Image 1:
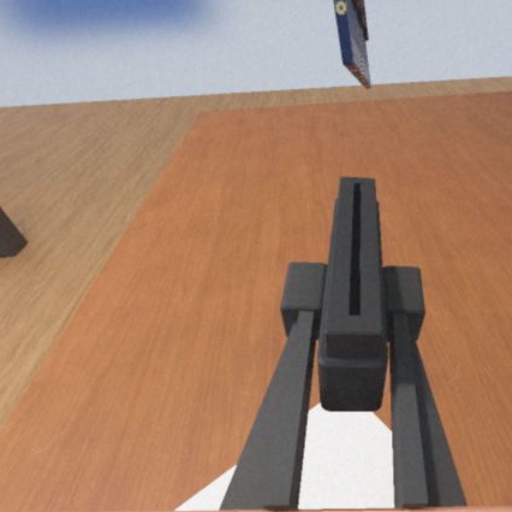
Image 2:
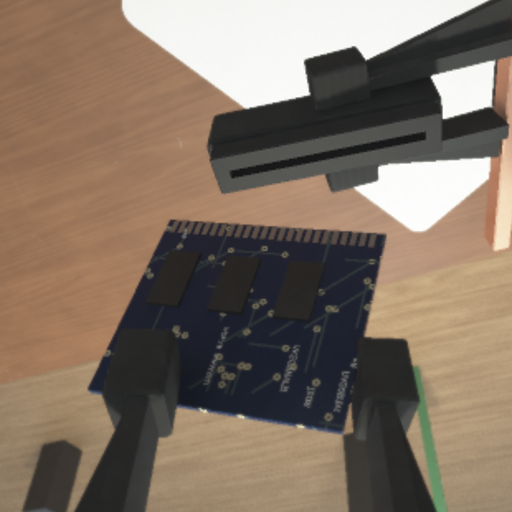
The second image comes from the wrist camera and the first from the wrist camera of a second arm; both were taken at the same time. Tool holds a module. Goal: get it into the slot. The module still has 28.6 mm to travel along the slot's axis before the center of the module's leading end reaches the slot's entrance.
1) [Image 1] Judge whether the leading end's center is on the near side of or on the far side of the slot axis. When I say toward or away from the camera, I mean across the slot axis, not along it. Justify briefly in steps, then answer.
Image 1: leading end at (361, 80), slot at (356, 234)
Image 2: leading end at (273, 228), slot at (326, 155)
Let g be the gap along the axis, d the offset away from image 1's camera, and s the offset to the right in image 1
s ≈ 0.0 mm
In image 1 it looks 31.1 mm out along the axis: 0.83 g + 0.56 d = 31.1
In image 2 it looks -13.3 mm across the axis (right is positive): -1.0 d - 0.07 s = -13.3
Solving: g = 28.5 mm, d = 13.3 mm
Answer: Far side

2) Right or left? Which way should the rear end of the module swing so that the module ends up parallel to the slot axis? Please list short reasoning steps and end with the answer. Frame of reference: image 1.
Leading end at (361, 80)
10 mm back along its center line: (353, 21)
If it were straight, that would be at (363, 20)
The difference has a component of 9.9 px left
At about 5.31 px/mm, that's 9.9 / 5.31 = 1.9 mm
Its rear end leans asin(1.9 / 10) = 11° that way, so its leading end points right
Answer: Right

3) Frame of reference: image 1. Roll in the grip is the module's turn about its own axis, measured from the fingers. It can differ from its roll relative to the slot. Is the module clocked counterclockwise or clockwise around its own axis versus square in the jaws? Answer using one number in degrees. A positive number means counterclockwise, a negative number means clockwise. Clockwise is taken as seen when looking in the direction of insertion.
15

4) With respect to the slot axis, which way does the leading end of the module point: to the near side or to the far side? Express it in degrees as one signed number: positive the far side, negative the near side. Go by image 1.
-18

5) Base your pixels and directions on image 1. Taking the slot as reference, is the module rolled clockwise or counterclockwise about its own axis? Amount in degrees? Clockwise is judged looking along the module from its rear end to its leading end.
3 deg clockwise
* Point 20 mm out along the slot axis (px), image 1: (359, 147)
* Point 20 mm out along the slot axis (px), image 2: (330, 196)
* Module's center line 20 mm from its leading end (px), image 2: (247, 301)
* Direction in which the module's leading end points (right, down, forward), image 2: [0.23, -0.86, 0.45]
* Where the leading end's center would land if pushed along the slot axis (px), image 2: (275, 165)
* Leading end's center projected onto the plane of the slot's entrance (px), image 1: (357, 205)

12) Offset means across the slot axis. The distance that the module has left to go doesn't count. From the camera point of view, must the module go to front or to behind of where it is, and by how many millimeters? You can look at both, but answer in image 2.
To front, 2.4 mm
